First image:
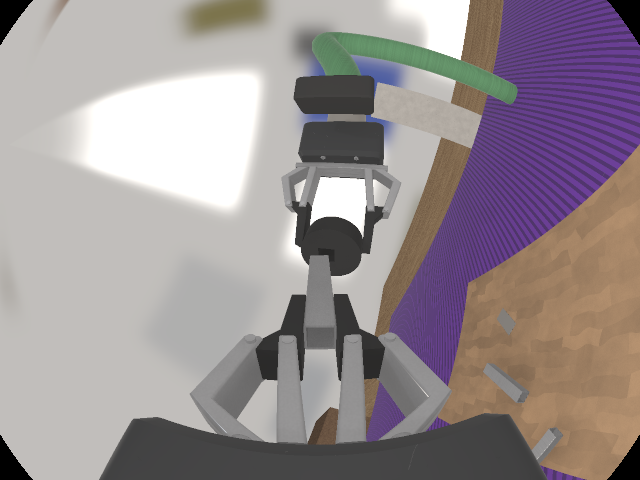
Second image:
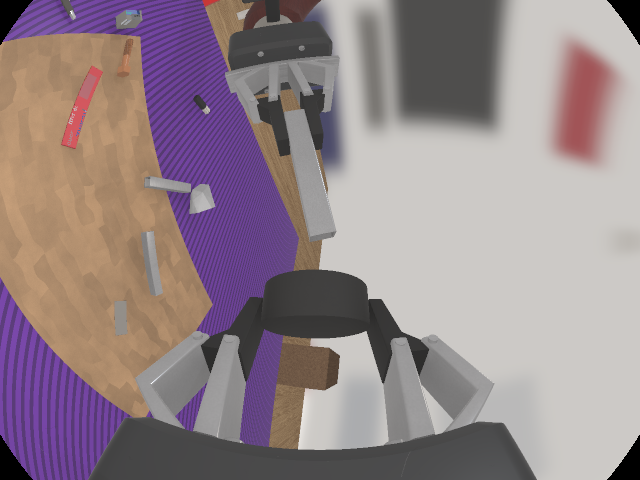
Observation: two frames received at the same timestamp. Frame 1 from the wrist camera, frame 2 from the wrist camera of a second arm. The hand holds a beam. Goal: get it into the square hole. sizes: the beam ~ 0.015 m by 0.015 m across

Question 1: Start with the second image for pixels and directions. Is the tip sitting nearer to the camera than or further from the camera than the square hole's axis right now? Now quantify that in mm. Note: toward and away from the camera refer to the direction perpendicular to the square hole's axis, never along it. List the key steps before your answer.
The second image: tip at [322, 236], square hole at [322, 292]
The first image: tip at [319, 263], square hole at [326, 255]
Let g be the gap along the axis, d the offset away from the second image's camera, and s the offset to the right in the second image
s ≈ -0.1 mm
In the second image it looks 32.0 mm out along the axis: 0.93 g - 0.36 d = 32.0
In the first image it looks 8.6 mm out along the axis: 0.69 g + 0.71 d + 0.17 s = 8.6
Solving: g = 28.4 mm, d = -15.5 mm
Final answer: 15.5 mm nearer
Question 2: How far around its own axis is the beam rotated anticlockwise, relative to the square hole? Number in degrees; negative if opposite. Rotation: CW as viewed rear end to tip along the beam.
-1
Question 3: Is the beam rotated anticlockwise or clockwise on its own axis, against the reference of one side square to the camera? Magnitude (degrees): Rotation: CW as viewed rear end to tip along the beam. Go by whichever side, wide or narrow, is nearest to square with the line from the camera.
6 degrees anticlockwise
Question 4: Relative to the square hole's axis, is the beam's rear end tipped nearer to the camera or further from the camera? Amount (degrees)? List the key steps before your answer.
Tip at [322, 236]
50 mm back along its center line: [305, 163]
If it were straight, that would be at [322, 179]
The difference has a component of 20.8 px nearer to the camera
At about 1.13 px/mm, that's 20.8 / 1.13 = 18.4 mm
Its rear end leans asin(18.4 / 50) = 22° that way, so its tip points further from the camera
Final answer: 22 degrees nearer
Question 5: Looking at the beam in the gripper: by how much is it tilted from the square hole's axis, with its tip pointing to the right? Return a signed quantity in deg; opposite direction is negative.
13
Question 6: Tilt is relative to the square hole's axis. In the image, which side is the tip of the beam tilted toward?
Right
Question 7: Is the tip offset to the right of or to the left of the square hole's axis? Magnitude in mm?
0.1 mm left
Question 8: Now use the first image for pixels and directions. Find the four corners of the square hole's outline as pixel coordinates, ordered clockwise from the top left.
[317, 247], [334, 249], [334, 261], [319, 260]
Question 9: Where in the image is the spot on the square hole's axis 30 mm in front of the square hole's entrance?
[319, 277]
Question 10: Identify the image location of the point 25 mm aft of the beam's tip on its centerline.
[319, 277]
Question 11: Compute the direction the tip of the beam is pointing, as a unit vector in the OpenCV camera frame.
[-0.01, -0.28, 0.96]
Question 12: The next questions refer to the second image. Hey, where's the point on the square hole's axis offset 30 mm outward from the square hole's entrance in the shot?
[322, 248]
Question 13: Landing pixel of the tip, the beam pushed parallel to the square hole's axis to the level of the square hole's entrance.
[322, 282]
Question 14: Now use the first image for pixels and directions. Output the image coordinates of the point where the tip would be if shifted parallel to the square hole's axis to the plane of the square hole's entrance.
[326, 242]
